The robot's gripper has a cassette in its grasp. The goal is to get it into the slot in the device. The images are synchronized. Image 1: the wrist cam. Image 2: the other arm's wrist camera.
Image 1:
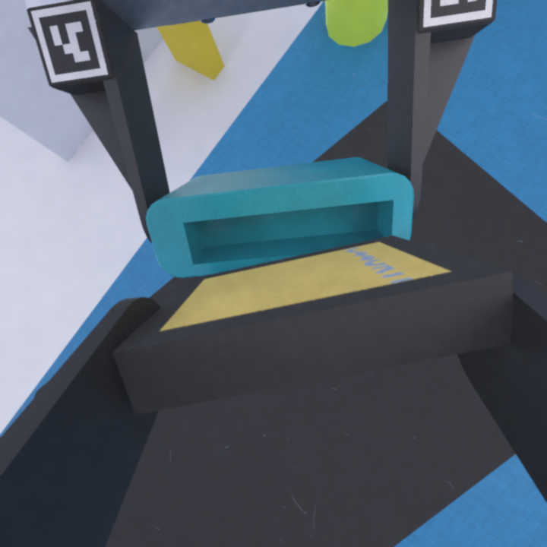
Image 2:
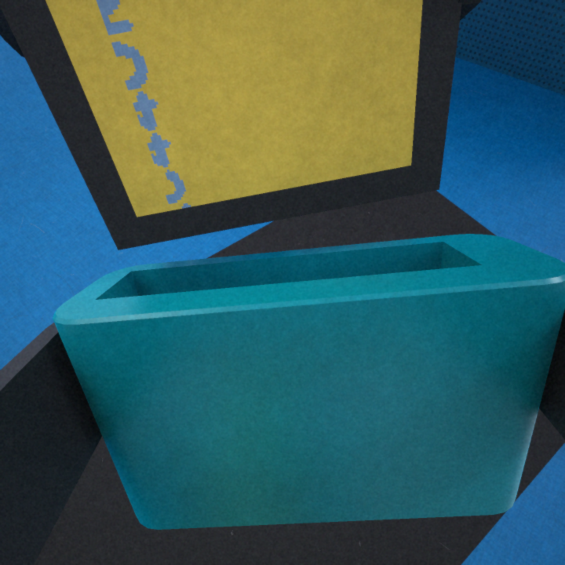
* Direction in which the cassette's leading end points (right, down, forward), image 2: [0.15, 0.81, 0.56]
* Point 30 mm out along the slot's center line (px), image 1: (290, 280)
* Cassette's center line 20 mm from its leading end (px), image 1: (298, 298)
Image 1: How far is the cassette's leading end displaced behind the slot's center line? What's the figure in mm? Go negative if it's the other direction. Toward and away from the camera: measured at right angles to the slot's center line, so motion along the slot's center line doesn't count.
9.3
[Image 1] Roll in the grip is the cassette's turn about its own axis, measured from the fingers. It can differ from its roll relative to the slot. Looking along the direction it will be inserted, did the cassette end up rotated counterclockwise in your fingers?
Yes
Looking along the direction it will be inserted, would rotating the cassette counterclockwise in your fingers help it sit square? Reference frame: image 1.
No
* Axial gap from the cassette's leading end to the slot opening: 8.2 mm
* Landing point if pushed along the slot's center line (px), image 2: (280, 252)
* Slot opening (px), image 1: (287, 234)
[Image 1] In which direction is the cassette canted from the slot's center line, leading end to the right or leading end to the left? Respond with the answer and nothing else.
Left
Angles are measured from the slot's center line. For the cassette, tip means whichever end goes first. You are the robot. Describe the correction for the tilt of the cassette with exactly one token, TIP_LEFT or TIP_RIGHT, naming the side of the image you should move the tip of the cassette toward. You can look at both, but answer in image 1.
TIP_RIGHT
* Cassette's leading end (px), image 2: (275, 209)
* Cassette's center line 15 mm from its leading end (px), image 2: (260, 118)
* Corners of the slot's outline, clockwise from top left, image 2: (94, 299), (131, 271), (443, 241), (482, 265)
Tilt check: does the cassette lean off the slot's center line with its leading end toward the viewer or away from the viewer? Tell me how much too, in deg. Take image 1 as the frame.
Away, 12°
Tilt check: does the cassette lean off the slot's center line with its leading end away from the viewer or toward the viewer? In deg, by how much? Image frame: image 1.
Away, 12°
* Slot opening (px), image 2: (282, 268)
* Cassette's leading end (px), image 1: (293, 276)
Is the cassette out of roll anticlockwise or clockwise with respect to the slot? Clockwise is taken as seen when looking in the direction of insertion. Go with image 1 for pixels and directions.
Anticlockwise
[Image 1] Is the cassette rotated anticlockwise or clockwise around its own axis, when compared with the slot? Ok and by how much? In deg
Anticlockwise, 6°
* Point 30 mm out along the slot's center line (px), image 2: (258, 53)
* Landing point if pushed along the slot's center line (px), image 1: (292, 264)
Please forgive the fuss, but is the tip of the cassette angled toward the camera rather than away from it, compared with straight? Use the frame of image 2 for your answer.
No
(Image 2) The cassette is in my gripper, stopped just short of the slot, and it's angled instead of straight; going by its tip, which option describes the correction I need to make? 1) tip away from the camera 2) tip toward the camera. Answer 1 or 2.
2
